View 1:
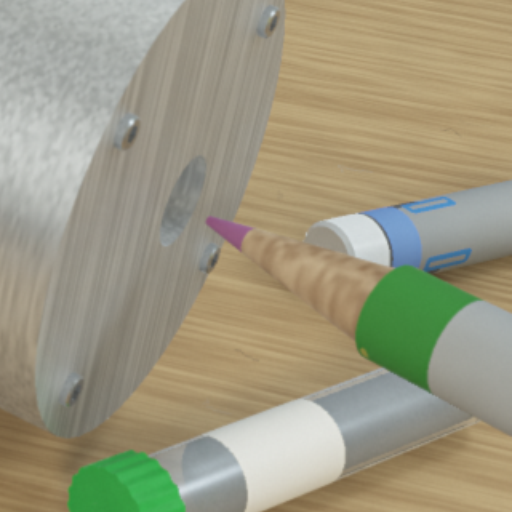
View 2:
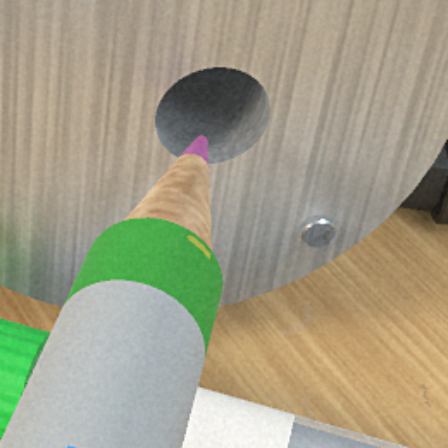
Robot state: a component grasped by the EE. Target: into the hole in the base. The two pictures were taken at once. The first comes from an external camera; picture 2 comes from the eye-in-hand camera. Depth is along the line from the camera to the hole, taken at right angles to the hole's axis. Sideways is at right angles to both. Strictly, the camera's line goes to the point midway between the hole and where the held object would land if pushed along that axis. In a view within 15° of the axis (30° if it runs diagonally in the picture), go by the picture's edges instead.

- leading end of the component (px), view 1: [208, 220]
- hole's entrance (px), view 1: [183, 200]
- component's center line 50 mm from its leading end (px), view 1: [445, 341]
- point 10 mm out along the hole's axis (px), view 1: [233, 221]
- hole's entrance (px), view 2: [212, 117]
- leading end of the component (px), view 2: [201, 140]
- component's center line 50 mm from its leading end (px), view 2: [134, 328]
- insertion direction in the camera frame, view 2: [0.02, -0.62, 0.78]
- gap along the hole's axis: 6 mm
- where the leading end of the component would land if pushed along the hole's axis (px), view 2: [195, 118]
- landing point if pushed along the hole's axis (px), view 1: [177, 207]
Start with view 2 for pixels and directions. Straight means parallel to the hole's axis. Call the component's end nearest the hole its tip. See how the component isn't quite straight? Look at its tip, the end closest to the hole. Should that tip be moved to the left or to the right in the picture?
Left
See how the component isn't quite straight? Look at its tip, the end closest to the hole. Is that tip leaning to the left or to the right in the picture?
Right
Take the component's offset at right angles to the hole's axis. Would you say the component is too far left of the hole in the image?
Yes
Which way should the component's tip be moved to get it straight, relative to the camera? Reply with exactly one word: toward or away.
toward
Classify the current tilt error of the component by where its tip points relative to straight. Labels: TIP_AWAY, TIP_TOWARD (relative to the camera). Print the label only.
TIP_AWAY
